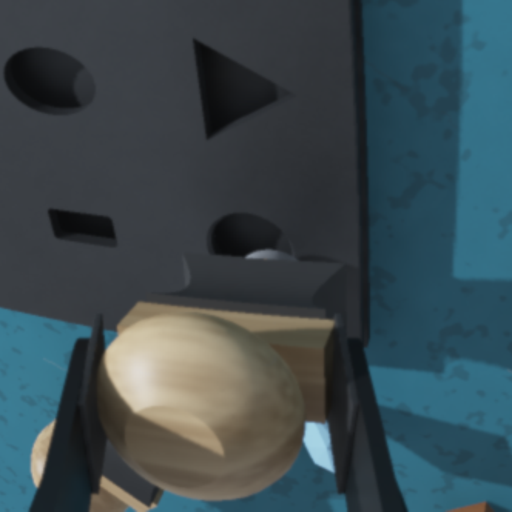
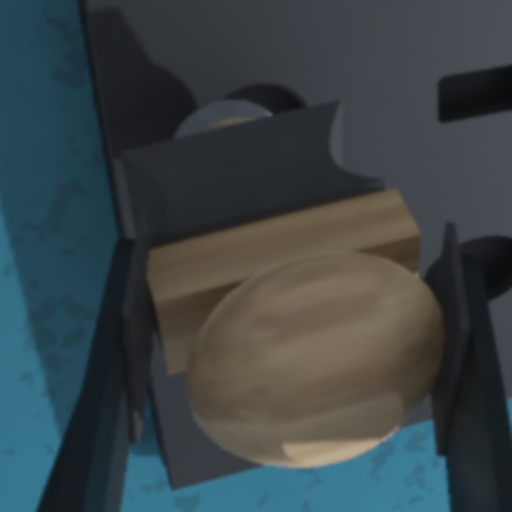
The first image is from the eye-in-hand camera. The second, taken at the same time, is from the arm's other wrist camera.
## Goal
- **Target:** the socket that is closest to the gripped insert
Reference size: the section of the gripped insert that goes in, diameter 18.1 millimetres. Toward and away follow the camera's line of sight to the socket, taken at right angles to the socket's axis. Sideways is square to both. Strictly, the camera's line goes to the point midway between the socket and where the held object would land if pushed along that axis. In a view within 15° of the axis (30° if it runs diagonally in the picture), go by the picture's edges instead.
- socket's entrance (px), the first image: [249, 250]
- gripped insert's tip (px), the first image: [274, 285]
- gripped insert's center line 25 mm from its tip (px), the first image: [239, 343]
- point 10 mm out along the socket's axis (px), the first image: [236, 278]
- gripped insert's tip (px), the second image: [222, 141]
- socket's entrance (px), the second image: [256, 137]
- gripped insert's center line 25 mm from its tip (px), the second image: [268, 247]
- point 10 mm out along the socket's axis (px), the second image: [273, 163]
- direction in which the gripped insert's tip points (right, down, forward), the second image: [-0.30, -0.79, 0.53]
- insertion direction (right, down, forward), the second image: [-0.30, -0.64, 0.70]
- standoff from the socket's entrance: 6 mm
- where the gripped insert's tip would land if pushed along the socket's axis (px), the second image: [212, 125]
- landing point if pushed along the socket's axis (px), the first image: [282, 267]

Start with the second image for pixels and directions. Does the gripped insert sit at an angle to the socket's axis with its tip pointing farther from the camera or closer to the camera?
closer

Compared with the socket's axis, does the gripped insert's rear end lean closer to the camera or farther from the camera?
farther

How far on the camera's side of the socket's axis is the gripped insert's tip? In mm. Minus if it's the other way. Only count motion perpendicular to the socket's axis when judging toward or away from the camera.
7

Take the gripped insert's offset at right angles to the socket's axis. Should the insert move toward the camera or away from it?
away

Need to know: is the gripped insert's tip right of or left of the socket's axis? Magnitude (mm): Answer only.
5 mm left
